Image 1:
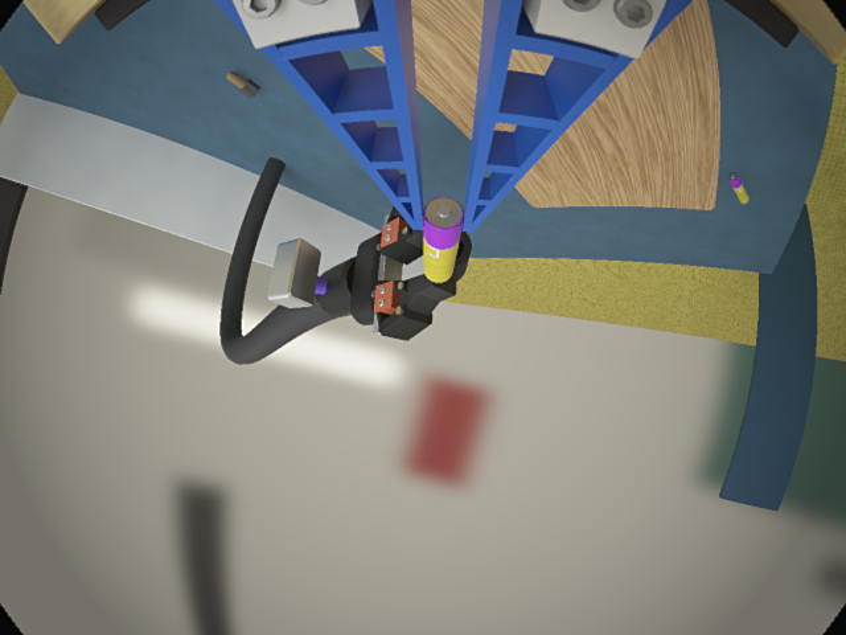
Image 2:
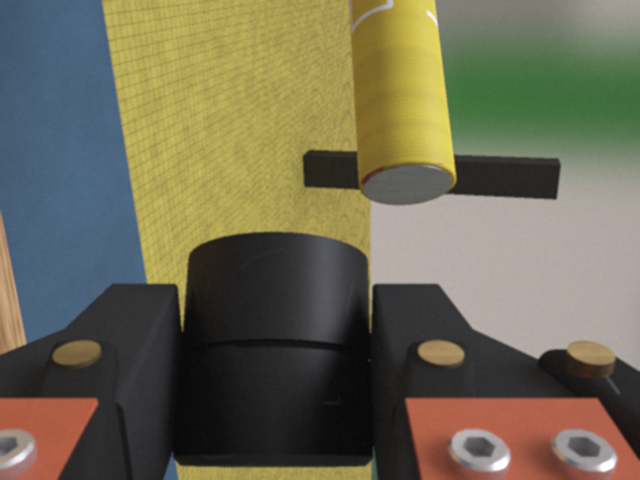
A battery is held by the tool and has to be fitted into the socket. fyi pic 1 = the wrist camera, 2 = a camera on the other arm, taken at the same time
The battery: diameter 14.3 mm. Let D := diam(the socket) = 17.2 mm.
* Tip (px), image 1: (438, 269)
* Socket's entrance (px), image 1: (447, 244)
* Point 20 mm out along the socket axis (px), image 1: (449, 226)
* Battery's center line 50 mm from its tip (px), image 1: (444, 212)
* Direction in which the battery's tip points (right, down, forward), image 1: [0.01, 0.26, 0.97]
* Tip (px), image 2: (407, 186)
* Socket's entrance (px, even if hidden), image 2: (279, 264)
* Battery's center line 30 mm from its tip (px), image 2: (393, 25)
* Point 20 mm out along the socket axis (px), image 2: (281, 145)
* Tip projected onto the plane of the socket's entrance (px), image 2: (411, 254)
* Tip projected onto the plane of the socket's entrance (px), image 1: (438, 277)
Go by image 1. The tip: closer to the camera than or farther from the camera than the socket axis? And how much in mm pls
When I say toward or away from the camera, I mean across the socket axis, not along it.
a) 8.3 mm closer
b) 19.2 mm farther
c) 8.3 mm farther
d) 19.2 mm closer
d
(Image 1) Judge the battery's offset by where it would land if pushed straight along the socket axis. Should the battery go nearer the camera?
No
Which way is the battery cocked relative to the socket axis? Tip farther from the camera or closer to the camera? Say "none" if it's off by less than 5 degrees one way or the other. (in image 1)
none
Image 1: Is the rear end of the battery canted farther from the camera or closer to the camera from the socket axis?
Farther
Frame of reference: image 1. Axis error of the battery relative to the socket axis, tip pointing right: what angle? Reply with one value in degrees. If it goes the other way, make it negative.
-1
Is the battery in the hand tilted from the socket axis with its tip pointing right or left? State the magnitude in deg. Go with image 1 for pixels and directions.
Left, 1 degree
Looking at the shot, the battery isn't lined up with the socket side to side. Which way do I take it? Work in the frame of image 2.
Left
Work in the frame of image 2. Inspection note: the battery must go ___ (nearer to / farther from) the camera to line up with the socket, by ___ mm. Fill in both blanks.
Farther from, 3.6 mm
